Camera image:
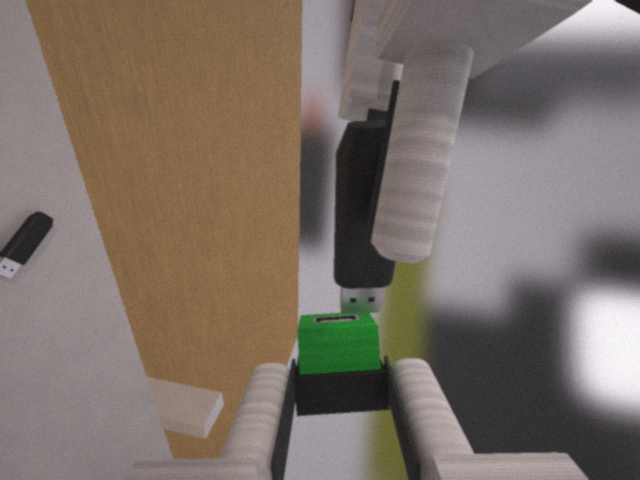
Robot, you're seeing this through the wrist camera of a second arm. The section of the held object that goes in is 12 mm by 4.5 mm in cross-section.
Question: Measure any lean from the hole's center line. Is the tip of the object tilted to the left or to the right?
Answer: The tip is tilted to the left.
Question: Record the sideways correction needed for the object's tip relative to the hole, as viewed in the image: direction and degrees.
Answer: Right, 4.9°
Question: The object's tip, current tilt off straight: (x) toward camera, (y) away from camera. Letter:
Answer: y
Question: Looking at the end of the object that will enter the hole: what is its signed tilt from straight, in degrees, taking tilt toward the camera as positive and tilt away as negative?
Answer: -32.3°
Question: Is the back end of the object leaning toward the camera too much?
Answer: Yes
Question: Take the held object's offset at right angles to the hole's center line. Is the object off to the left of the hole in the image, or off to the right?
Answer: It's off to the right.
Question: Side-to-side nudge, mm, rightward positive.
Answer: -7.5 mm
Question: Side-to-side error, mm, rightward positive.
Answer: 7.5 mm
